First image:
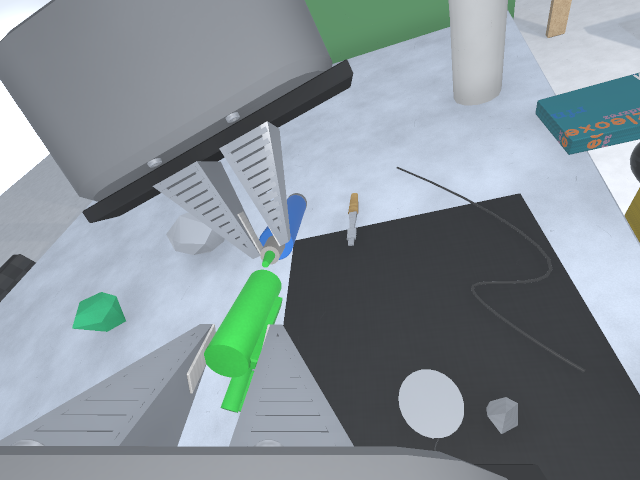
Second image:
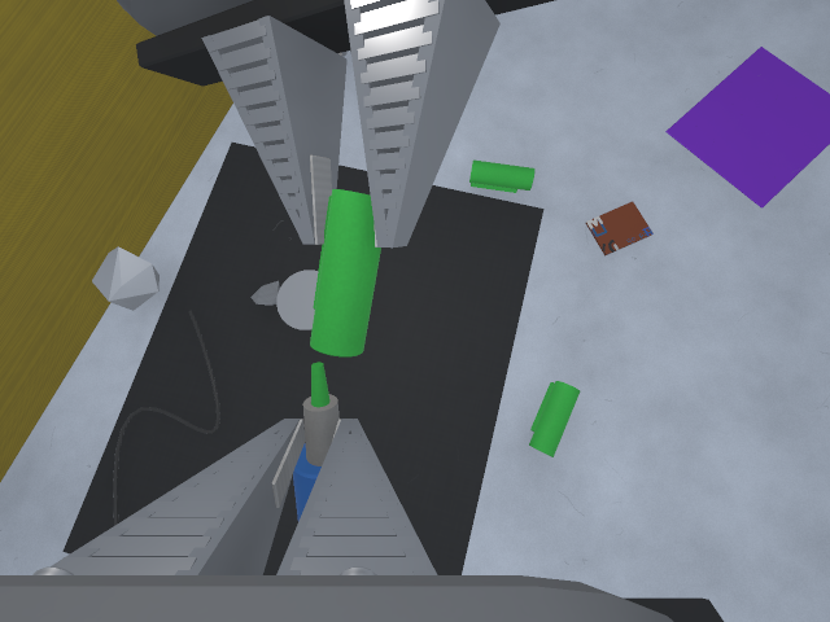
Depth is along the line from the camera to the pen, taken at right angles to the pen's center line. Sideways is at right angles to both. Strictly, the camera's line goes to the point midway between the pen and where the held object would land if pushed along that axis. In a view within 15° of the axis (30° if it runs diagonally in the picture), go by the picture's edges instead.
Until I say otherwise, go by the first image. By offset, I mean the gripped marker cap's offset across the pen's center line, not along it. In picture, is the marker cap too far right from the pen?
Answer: Yes
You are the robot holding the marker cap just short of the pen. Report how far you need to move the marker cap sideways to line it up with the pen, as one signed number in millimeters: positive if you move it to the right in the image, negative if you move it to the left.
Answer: -3.3 mm
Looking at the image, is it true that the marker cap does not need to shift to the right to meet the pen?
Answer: Yes
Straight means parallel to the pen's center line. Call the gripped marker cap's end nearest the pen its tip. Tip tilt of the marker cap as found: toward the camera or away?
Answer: As found, the tip is tilted 12° toward the camera.
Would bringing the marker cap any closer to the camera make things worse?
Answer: No
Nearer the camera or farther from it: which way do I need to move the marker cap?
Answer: Nearer the camera.
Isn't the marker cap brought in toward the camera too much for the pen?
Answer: No
